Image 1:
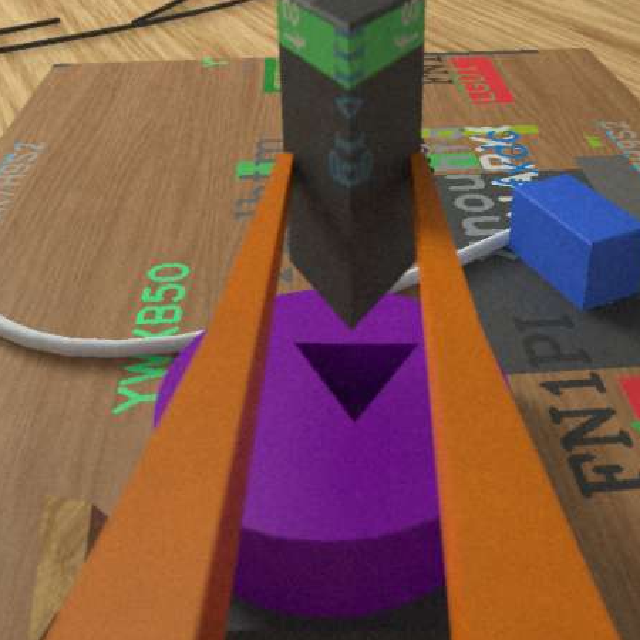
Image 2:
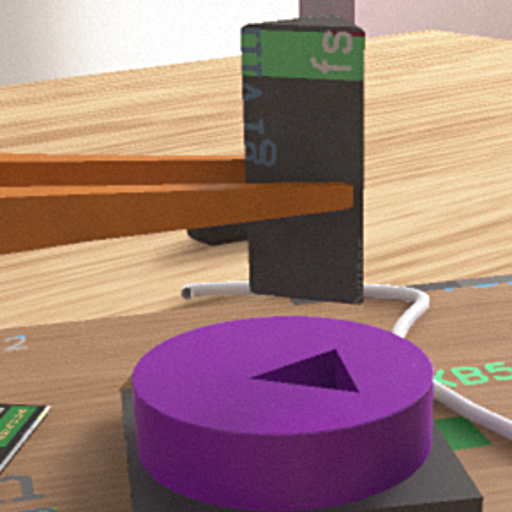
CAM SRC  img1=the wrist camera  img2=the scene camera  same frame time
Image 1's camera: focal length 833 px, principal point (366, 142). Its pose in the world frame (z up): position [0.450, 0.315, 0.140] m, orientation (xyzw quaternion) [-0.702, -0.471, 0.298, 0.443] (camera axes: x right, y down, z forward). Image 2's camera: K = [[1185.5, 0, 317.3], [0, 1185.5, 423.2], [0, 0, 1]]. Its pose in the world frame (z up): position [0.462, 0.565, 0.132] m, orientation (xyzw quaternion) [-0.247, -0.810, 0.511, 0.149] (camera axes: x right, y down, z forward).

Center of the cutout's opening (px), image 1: (355, 367)
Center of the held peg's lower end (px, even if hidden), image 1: (352, 284)
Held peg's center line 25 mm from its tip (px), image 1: (351, 167)
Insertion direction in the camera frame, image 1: [0.00, 0.90, 0.43]
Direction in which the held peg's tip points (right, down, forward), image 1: [0.00, 0.90, 0.43]
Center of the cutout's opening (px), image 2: (314, 372)
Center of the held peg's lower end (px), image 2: (316, 289)
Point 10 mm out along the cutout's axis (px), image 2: (313, 330)
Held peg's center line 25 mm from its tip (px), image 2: (315, 174)
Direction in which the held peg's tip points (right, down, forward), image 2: [0.01, 0.90, 0.43]
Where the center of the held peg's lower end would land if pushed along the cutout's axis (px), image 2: (317, 371)
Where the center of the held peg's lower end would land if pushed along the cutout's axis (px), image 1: (353, 364)
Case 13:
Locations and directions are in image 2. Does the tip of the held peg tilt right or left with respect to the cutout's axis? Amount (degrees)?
0 degrees
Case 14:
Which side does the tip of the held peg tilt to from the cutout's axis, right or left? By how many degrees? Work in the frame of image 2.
0 degrees
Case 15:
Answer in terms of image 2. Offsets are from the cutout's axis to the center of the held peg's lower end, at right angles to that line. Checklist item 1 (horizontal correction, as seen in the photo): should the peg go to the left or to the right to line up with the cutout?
Left
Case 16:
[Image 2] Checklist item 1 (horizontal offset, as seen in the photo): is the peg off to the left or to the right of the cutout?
Right
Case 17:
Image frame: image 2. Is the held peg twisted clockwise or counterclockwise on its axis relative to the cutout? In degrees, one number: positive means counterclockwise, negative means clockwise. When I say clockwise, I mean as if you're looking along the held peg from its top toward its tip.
0
